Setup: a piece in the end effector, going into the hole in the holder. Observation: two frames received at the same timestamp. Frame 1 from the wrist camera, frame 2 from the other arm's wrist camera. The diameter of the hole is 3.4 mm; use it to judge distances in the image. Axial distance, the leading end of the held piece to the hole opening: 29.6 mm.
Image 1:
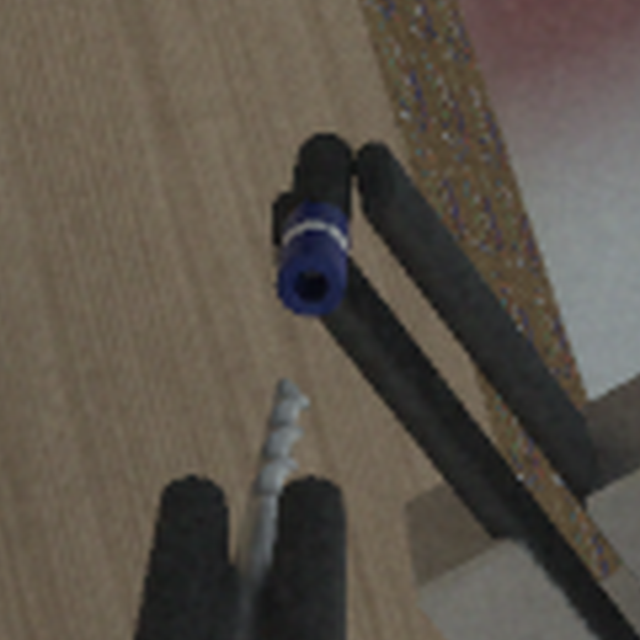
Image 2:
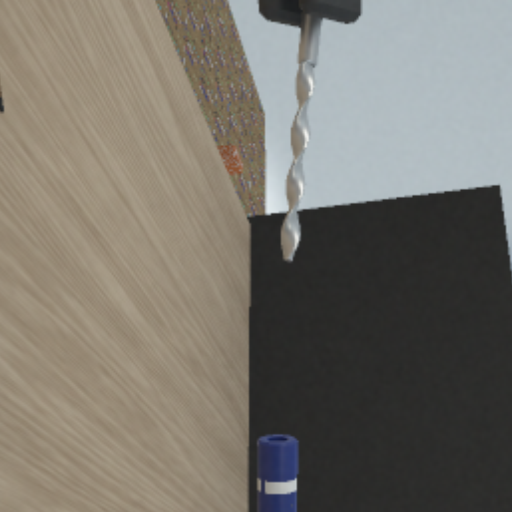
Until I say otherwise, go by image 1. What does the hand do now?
Swing the piece's back end 10 deg away from the viewer, pivoting on its leading end. Shift the piece 3.0 mm away from the viewer. Then guide it straight in.
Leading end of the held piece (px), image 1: (292, 395)
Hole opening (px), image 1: (310, 287)
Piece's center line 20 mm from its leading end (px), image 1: (275, 472)
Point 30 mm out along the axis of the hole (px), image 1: (293, 429)
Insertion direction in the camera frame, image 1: [0.00, -0.32, 0.95]
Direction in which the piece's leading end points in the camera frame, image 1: [0.00, -0.15, 0.99]
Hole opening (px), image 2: (277, 438)
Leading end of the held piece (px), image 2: (288, 260)
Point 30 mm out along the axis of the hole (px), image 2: (277, 257)
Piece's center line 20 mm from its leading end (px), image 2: (300, 134)
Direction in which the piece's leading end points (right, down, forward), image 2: [-0.11, 0.99, 0.10]
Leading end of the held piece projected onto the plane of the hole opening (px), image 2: (287, 435)
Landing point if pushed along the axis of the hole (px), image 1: (309, 258)

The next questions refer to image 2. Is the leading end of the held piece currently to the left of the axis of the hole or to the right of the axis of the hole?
Right

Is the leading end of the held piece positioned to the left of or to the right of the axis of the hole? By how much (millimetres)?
Right, 1.8 mm
